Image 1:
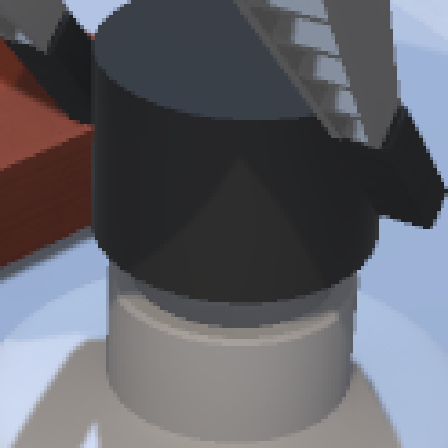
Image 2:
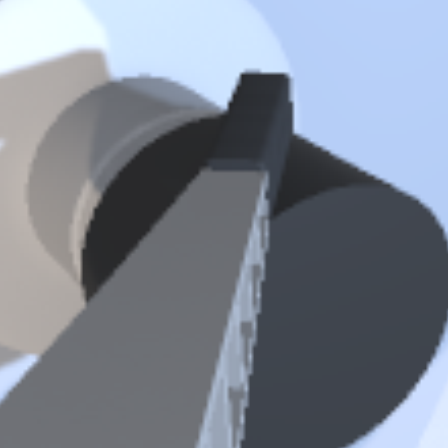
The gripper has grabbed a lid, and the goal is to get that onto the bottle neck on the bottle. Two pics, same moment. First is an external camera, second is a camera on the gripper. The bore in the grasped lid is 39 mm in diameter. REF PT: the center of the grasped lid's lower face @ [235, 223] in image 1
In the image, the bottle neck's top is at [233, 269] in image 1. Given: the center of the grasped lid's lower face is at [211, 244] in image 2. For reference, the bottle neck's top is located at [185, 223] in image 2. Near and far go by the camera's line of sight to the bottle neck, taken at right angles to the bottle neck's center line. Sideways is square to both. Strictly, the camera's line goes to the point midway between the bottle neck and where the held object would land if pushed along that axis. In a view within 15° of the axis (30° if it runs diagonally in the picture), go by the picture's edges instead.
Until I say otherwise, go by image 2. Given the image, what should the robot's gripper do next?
It's lined up and straight, so guide it straight on.
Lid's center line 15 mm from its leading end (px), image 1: [239, 136]
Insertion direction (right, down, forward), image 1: [-0.05, 0.88, 0.48]
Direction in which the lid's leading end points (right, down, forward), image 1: [-0.04, 0.88, 0.48]
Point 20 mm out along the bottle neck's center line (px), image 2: [256, 276]
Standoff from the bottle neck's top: 8.2 mm
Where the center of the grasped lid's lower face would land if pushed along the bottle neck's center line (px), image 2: [183, 223]
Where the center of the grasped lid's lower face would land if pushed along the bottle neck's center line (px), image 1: [232, 270]
